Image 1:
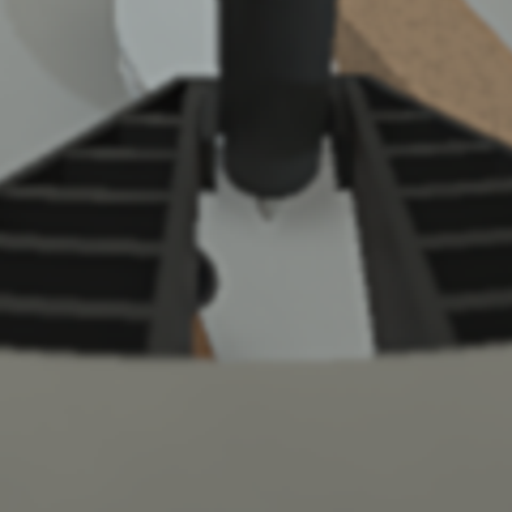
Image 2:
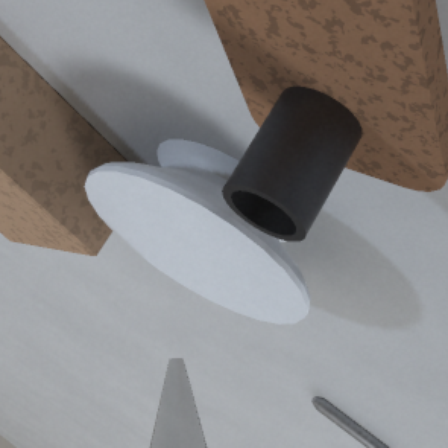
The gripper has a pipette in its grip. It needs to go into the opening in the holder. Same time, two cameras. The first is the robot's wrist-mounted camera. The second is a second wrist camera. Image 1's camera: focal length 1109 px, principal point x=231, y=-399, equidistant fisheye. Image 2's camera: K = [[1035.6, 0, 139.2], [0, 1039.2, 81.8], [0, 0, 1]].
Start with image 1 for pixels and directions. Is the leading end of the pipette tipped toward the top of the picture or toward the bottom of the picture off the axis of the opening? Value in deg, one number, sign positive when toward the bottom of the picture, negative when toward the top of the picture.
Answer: 20

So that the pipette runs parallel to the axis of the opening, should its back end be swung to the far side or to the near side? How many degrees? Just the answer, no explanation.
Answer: 25° to the far side

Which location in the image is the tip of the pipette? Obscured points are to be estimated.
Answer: x=268, y=216

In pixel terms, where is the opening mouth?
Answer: x=181, y=273

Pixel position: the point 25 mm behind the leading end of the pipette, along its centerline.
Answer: x=271, y=135

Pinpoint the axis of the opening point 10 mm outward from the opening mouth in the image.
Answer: x=212, y=251

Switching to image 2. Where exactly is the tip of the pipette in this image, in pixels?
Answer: x=176, y=359

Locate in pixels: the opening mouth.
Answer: x=263, y=213

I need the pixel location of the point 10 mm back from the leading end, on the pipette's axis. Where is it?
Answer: x=177, y=431

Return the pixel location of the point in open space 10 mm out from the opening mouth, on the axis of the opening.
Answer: x=232, y=266

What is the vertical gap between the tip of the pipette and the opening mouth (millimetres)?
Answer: 26.9

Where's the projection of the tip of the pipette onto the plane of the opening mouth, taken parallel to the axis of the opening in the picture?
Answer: x=264, y=210

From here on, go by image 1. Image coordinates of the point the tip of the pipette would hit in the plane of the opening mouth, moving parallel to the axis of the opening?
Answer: x=181, y=280

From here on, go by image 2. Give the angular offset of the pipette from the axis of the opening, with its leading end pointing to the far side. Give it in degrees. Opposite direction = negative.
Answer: 7

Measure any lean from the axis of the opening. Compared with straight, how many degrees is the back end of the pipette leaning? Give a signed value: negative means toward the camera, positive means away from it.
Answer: -7°
